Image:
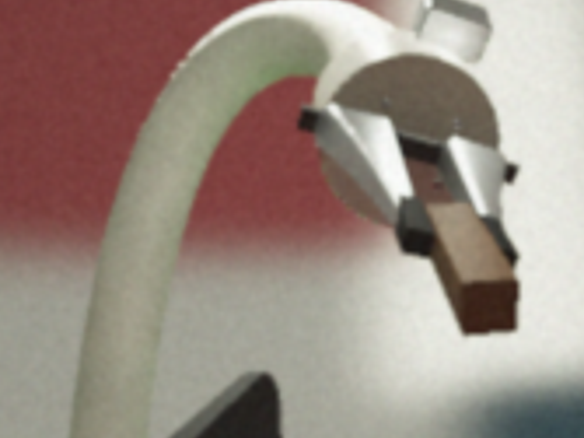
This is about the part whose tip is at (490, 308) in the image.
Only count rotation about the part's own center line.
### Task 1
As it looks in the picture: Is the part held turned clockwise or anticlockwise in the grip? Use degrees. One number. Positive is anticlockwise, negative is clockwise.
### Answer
+17
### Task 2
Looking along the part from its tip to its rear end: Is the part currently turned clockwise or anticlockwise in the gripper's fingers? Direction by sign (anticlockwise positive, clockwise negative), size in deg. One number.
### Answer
+17
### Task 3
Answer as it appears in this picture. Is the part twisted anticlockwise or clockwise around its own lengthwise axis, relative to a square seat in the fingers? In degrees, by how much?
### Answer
anticlockwise, 17°
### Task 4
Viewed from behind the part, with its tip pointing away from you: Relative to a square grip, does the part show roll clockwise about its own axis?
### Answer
yes
